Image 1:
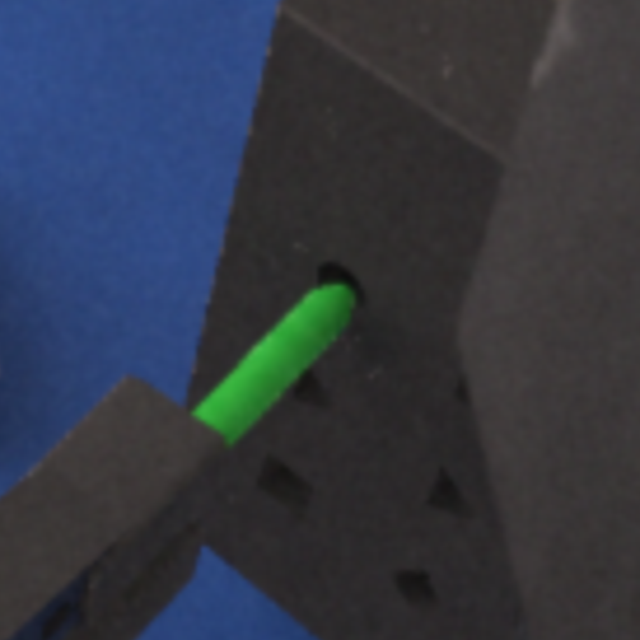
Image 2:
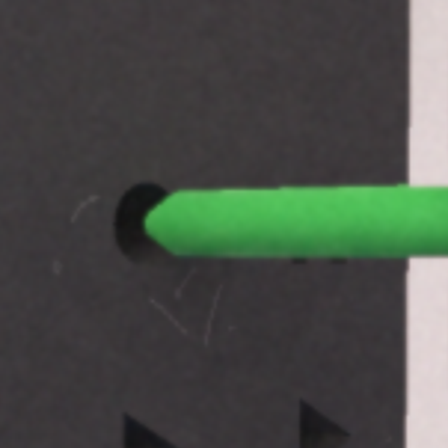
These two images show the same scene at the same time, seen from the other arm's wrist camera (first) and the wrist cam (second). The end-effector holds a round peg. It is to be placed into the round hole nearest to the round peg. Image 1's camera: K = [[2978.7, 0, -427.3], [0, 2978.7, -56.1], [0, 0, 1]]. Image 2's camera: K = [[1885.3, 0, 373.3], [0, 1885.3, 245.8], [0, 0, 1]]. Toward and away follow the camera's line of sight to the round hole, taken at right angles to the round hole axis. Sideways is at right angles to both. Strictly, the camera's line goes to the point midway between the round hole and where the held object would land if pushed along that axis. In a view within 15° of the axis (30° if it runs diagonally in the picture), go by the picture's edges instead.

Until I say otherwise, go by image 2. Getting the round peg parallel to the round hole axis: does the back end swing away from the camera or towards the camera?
Towards

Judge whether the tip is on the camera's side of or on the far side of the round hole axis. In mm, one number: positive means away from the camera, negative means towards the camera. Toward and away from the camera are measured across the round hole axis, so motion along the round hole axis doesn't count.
0.6

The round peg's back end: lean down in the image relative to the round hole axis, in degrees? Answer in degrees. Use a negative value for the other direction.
-1

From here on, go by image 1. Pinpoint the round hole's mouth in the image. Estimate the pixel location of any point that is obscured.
[341, 288]

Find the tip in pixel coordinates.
[344, 293]

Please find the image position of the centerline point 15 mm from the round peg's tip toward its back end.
[265, 374]

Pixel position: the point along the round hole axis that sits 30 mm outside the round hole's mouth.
[157, 439]

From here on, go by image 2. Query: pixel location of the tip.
[155, 224]

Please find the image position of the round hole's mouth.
[147, 224]

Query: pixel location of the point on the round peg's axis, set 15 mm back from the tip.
[299, 222]

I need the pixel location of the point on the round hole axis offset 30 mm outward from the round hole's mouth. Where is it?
[429, 226]

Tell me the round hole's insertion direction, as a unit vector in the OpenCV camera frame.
[-0.72, -0.01, 0.70]

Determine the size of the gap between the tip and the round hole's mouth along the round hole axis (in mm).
0.3

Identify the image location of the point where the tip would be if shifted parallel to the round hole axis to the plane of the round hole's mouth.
[153, 224]

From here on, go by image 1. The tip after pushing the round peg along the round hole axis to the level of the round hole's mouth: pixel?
[345, 291]

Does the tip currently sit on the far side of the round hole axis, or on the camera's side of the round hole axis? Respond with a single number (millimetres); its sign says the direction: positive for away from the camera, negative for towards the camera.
-0.2

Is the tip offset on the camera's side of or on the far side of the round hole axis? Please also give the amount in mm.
0.2 mm to the camera's side
